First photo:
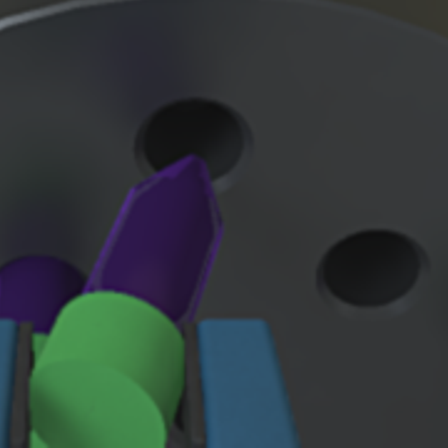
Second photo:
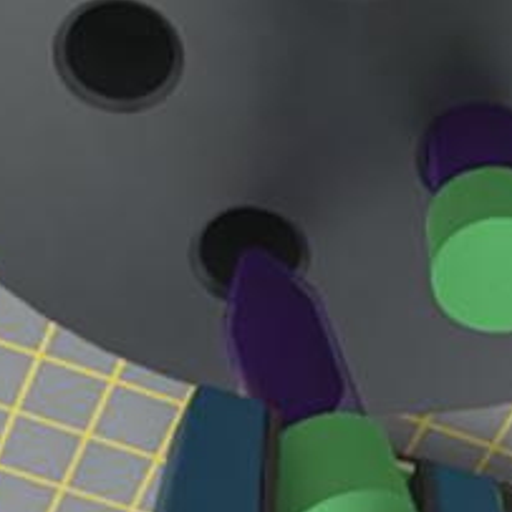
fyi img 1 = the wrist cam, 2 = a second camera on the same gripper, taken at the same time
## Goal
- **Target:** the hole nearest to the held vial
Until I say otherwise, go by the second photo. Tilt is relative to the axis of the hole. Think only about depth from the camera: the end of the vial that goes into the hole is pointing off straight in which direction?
Toward the camera
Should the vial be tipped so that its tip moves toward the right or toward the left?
Its tip should move toward the right.
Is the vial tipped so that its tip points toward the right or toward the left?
Its tip points toward the left.
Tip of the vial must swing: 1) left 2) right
2
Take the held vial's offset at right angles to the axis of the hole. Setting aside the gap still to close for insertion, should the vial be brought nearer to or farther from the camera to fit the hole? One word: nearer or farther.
farther
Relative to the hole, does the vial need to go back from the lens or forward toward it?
Back from the lens, 2 mm.
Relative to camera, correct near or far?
Far
